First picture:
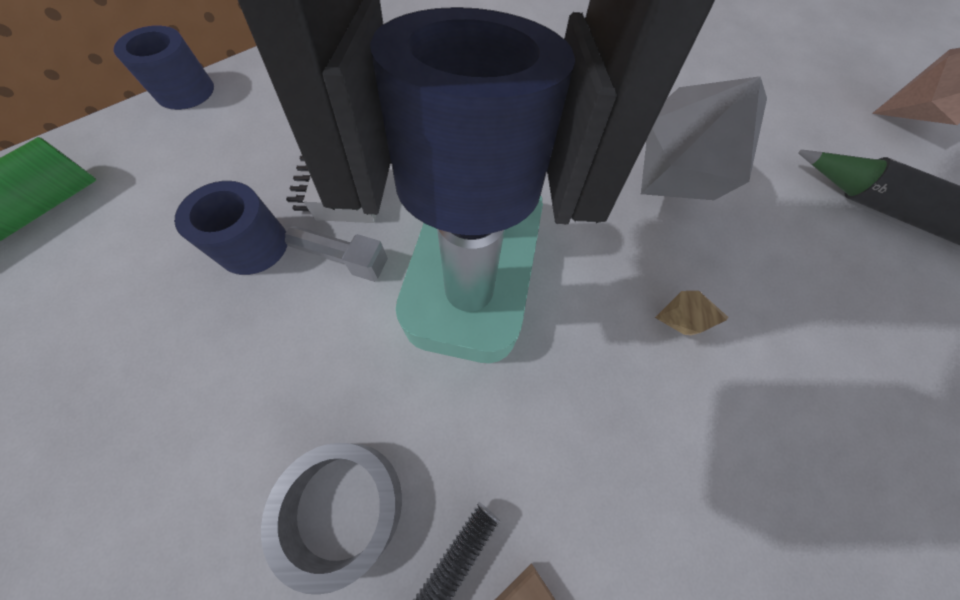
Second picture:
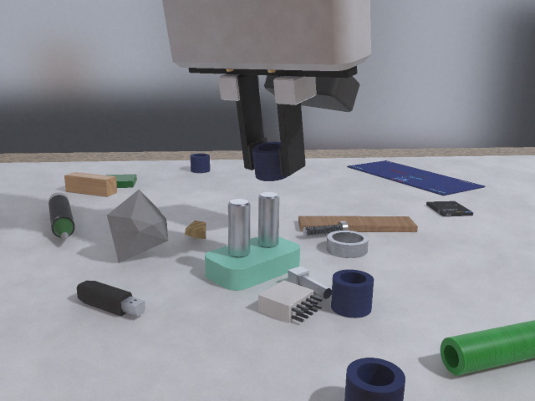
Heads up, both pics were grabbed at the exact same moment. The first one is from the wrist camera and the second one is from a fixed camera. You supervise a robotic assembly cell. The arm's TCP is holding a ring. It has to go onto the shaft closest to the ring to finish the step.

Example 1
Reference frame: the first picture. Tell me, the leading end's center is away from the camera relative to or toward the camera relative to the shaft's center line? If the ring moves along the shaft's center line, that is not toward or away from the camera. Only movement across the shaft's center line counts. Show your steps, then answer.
The first picture: leading end at (469, 183), shaft at (471, 214)
The second picture: leading end at (272, 174), shaft at (269, 194)
Let g be the gap along the axis, d the offset away from the first picture's camera, and s the offset to the right in the first picture
s ≈ -0.5 mm
In the first picture it looks 5.4 mm out along the axis: 0.6 g + 0.8 d = 5.4
In the second picture it looks 14.0 mm out along the axis: 0.96 g - 0.22 d + 0.16 s = 14.0
Solving: g = 13.8 mm, d = -3.6 mm
Final answer: Toward
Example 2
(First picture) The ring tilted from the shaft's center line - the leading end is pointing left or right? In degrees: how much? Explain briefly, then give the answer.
Leading end at (469, 183)
20 mm back along its center line: (474, 51)
If it were straight, that would be at (471, 66)
The difference has a component of 3.0 px right
At about 8.13 px/mm, that's 3.0 / 8.13 = 0.4 mm
Its upper end leans asin(0.4 / 20) = 1° that way, so its leading end points left
Final answer: Left, 1°
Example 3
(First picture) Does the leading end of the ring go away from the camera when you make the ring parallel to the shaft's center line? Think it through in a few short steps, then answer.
If it were straight, the ring would be seen about 42° from end-on
It's seen about 52° from end-on
Its upper end leans 52 - 42 = 10° away from the camera, so its leading end points toward the camera
Final answer: Yes
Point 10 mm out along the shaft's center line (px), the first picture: (472, 181)
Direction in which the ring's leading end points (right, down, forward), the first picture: [-0.07, 0.55, 0.83]
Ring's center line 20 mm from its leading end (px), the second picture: (270, 148)
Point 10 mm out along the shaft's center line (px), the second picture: (269, 180)
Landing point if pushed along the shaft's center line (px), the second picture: (272, 193)
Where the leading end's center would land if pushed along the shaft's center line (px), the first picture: (468, 229)
